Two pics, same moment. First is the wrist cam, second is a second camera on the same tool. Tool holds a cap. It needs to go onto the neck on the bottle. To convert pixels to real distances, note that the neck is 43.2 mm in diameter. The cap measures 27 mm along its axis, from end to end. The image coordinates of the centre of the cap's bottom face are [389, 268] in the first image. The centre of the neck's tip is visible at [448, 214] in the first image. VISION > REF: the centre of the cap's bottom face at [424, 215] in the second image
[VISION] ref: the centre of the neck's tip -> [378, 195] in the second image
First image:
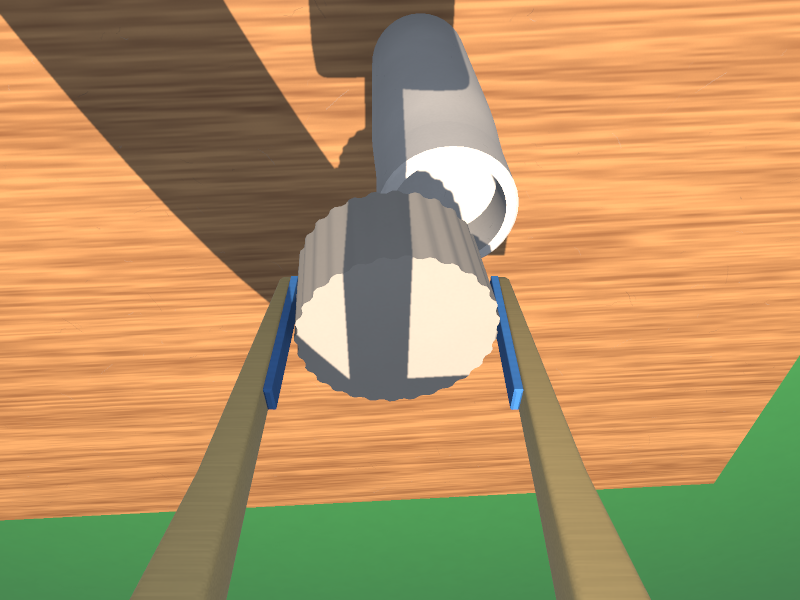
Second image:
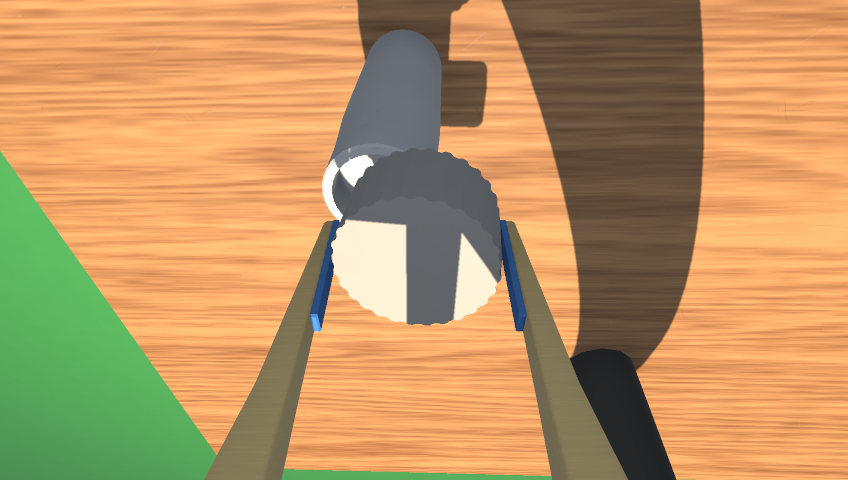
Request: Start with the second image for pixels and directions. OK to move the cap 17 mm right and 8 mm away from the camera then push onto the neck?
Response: No. That move goes the wrong way. Tilt the cap's tail end 4 degrees right, pivoting on its leading end. Shift the cap 17 mm left and 8 mm away from the camera. Then push it straight on.
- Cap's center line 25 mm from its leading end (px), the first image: [397, 331]
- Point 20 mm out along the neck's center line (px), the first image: [455, 252]
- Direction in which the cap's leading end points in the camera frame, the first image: [-0.10, -0.67, 0.74]
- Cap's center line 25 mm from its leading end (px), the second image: [415, 264]
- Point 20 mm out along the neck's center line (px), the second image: [371, 227]
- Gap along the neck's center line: 19 mm
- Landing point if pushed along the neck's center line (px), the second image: [426, 184]
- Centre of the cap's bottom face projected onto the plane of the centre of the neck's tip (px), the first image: [387, 230]
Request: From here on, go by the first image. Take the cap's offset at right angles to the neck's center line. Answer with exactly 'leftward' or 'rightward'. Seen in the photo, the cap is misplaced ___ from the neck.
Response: leftward
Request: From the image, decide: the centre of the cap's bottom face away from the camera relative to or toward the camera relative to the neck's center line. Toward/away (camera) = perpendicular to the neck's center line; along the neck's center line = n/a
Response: Away
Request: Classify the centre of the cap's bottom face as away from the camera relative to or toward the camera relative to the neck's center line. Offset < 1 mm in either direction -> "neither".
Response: Away
